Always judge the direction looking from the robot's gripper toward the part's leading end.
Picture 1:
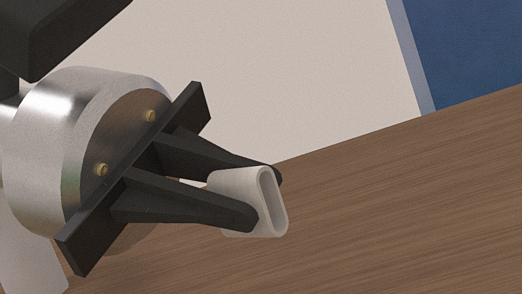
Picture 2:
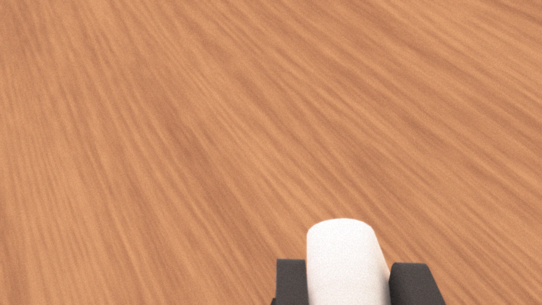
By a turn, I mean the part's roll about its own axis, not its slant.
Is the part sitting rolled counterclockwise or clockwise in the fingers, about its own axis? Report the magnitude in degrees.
Counterclockwise, 21°

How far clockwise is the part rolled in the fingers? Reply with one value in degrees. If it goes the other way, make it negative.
-21
